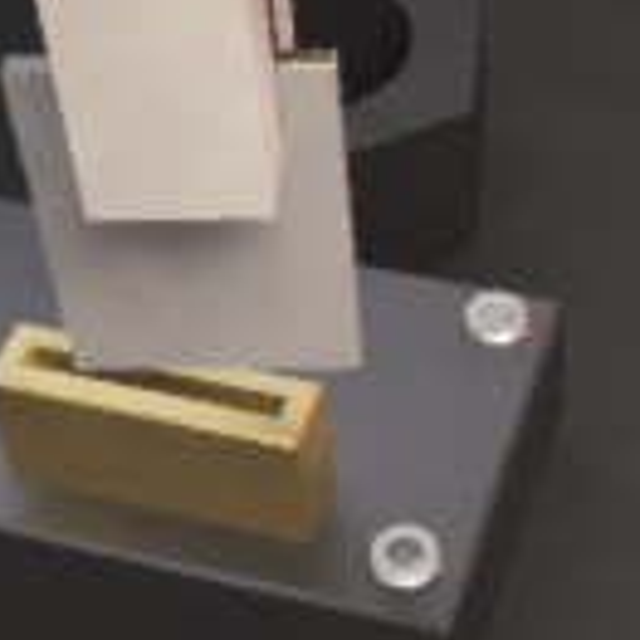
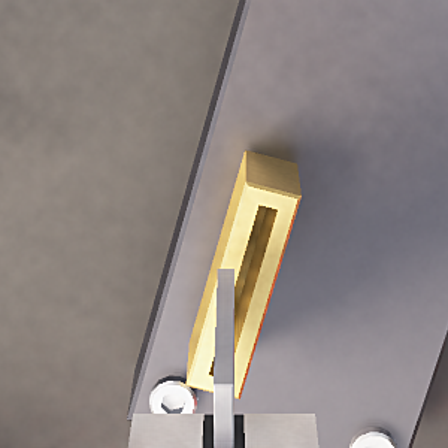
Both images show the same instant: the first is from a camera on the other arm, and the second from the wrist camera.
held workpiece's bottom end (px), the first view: (219, 361)
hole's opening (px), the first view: (152, 380)
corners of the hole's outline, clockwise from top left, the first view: (30, 343), (289, 397), (279, 418), (18, 364)
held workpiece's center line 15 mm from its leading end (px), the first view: (197, 231)
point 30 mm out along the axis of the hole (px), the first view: (95, 114)
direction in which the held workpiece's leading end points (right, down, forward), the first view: [0.07, 0.65, 0.76]
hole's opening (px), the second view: (242, 293)
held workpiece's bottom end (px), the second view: (226, 357)
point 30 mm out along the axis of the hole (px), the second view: (243, 402)
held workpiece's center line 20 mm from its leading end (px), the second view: (224, 434)
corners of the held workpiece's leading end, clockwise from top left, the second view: (217, 268), (234, 268), (234, 443), (218, 443)
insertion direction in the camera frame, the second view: [0.00, -0.23, 0.97]
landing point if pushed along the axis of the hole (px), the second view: (226, 341)
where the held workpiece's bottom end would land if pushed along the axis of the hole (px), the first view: (226, 398)
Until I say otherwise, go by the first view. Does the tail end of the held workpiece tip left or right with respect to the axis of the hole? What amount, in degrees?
0 deg
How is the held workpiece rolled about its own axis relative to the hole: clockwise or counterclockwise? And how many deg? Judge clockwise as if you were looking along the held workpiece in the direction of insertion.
counterclockwise, 16 deg
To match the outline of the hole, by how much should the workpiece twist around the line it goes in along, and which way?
Clockwise, 16°.
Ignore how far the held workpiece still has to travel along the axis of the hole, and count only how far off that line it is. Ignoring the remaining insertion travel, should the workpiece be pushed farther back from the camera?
Yes.
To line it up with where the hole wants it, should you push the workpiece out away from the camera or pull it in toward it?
Push out
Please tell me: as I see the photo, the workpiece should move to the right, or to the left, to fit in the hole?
To the left
